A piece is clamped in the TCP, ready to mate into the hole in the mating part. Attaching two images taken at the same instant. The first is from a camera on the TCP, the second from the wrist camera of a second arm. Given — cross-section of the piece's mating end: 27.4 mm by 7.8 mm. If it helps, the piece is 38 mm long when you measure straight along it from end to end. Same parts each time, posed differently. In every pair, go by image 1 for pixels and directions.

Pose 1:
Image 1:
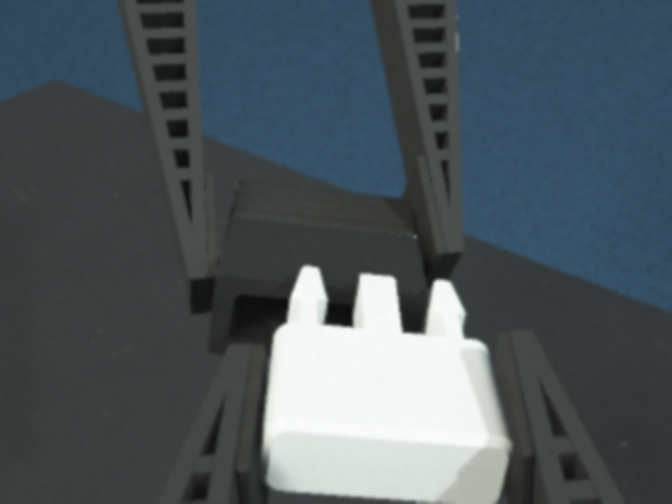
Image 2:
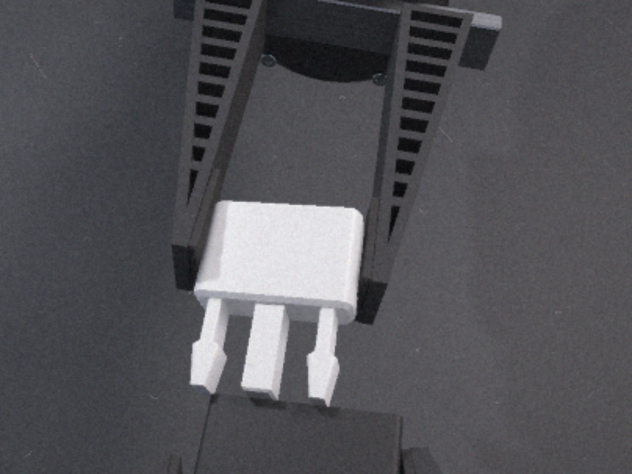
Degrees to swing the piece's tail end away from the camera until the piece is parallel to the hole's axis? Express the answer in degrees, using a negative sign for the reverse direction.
4

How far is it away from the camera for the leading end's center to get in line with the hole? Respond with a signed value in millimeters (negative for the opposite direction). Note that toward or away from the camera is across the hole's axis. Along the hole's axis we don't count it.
6.0

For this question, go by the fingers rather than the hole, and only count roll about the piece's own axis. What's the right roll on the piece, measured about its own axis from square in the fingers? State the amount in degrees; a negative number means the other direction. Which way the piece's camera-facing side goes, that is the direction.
11

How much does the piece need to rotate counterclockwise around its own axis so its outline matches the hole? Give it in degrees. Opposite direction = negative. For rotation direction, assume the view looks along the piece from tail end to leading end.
0

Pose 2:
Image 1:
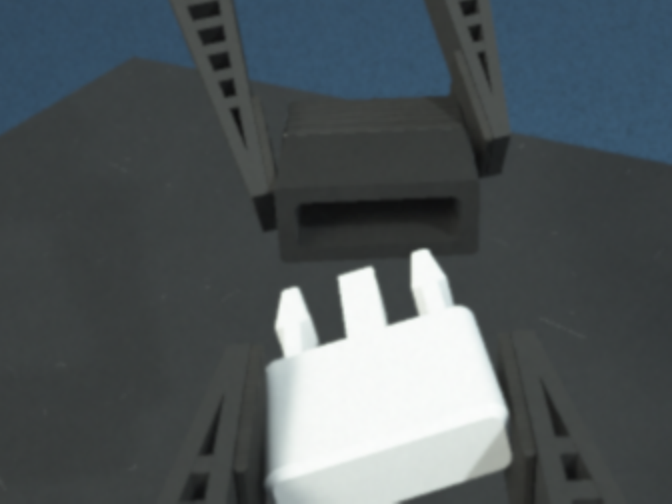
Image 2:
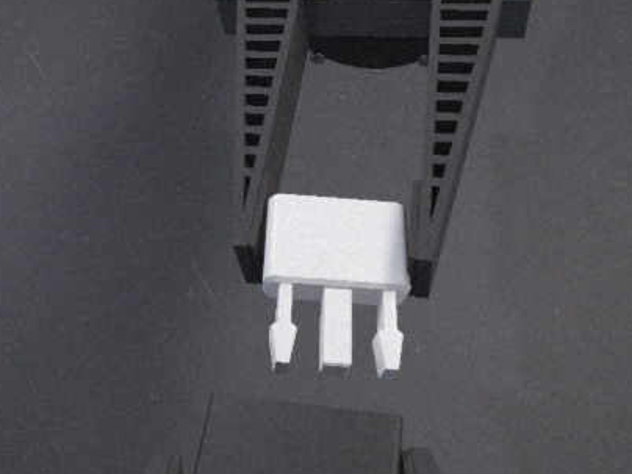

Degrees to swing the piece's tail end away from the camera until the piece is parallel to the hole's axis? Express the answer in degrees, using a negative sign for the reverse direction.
4

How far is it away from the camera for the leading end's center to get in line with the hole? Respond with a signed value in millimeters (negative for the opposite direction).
-5.0

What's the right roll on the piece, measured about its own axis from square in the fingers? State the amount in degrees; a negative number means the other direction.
-12

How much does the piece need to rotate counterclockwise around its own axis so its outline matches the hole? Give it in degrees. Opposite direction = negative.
-12
